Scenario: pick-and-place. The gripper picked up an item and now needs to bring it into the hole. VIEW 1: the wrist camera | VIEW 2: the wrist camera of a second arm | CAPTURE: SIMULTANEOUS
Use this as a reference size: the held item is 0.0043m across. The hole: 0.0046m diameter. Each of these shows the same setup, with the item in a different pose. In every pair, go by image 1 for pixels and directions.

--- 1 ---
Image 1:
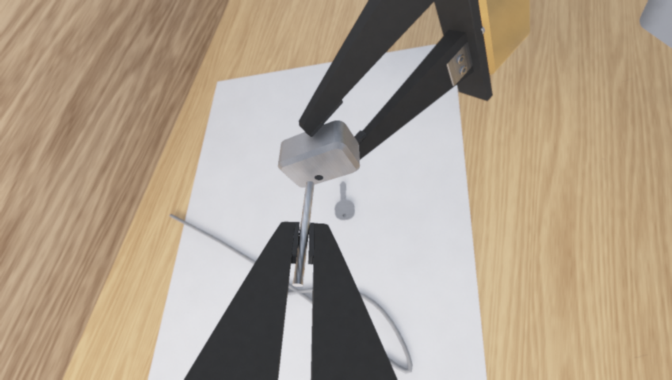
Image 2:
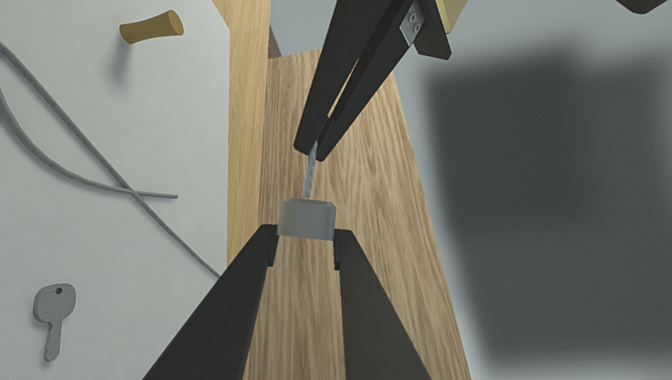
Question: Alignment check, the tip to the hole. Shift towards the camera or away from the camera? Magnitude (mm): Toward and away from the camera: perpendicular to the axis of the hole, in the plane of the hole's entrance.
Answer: 0 mm
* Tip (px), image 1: [310, 183]
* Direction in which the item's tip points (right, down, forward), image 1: [0.05, -0.83, 0.55]
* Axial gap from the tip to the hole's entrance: 4 mm

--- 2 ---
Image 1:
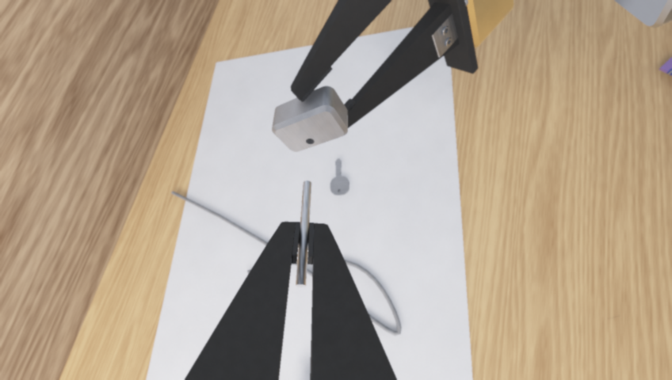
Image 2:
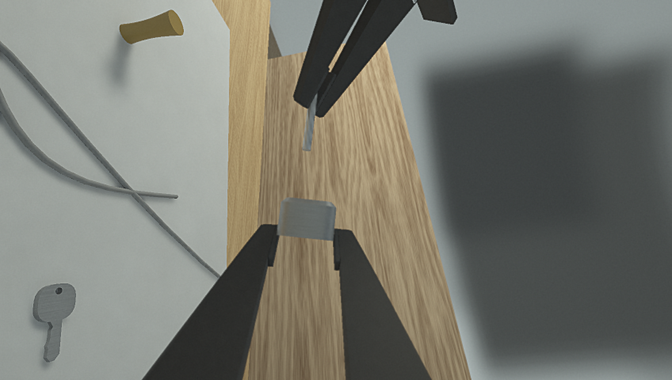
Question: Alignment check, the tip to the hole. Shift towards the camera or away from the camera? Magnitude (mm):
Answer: 0 mm
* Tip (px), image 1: [307, 183]
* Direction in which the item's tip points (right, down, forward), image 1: [0.00, -0.85, 0.53]
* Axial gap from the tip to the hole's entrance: 27 mm

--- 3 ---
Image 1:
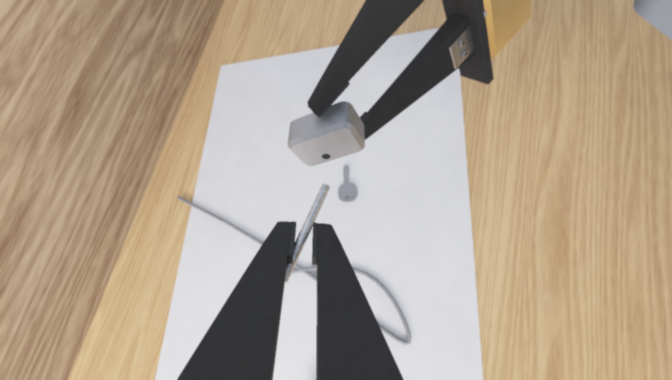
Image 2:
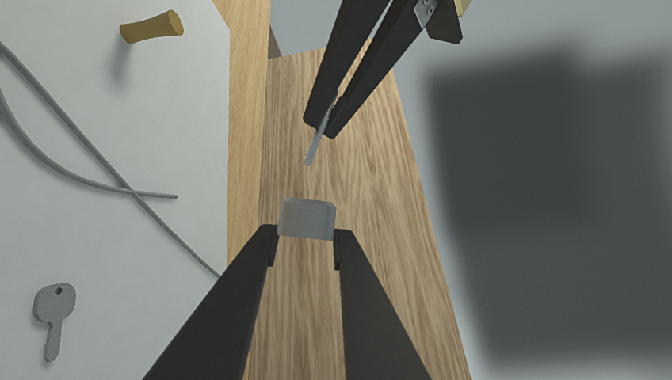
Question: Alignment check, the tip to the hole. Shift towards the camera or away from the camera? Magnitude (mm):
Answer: 1 mm away
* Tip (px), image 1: [325, 186]
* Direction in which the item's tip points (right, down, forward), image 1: [0.34, -0.78, 0.53]
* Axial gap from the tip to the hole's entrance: 20 mm
